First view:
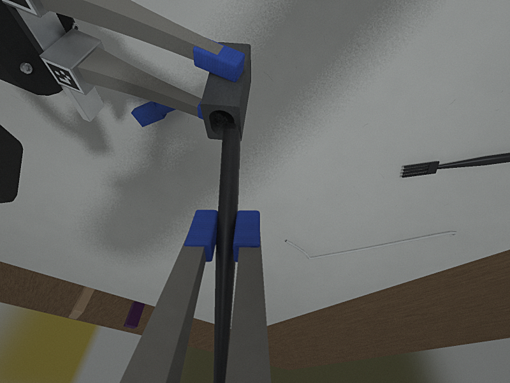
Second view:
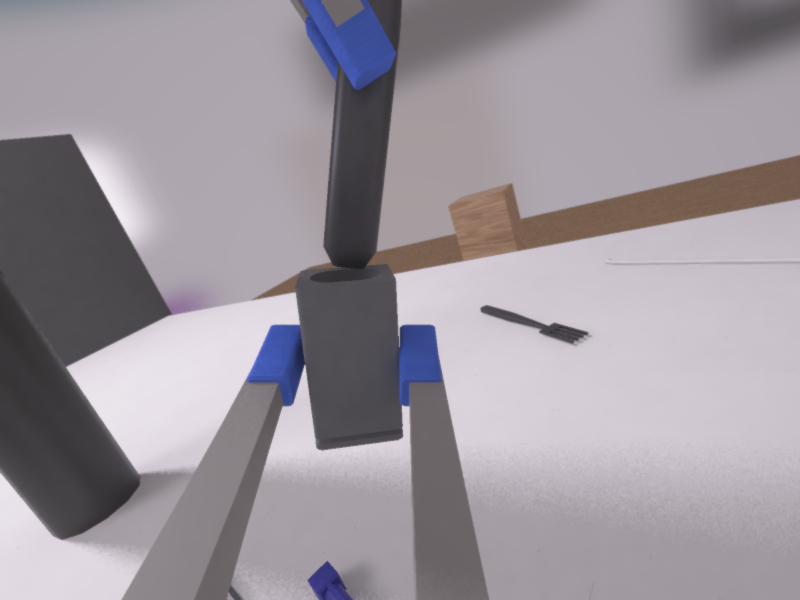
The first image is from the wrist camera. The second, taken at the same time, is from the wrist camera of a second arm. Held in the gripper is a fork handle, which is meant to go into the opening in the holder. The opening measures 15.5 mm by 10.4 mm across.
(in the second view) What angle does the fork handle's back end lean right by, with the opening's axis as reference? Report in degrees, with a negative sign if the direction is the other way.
10.1
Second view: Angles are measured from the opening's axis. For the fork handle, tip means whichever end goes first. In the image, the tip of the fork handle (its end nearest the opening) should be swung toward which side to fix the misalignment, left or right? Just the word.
right
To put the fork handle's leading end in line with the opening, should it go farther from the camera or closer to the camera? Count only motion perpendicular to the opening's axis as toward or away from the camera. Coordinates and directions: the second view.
Closer
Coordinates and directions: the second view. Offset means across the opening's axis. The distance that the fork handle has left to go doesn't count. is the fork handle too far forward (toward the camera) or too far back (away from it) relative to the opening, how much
too far back, 4.2 mm
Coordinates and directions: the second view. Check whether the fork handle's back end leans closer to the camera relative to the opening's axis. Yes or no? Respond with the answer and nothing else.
No
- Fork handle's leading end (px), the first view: [232, 128]
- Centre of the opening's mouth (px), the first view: [222, 124]
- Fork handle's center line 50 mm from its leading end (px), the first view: [226, 249]
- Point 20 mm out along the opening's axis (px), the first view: [213, 163]
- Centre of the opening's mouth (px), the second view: [345, 275]
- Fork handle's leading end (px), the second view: [348, 266]
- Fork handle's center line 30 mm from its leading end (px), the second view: [361, 126]
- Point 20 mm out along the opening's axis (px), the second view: [336, 179]
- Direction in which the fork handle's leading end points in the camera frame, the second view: [-0.12, 0.97, 0.22]
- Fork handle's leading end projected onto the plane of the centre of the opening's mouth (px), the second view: [348, 270]
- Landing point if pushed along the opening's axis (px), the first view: [232, 126]
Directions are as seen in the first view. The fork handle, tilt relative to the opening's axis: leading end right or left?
Left
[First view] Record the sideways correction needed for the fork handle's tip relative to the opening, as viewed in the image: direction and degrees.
Right, 7.2°
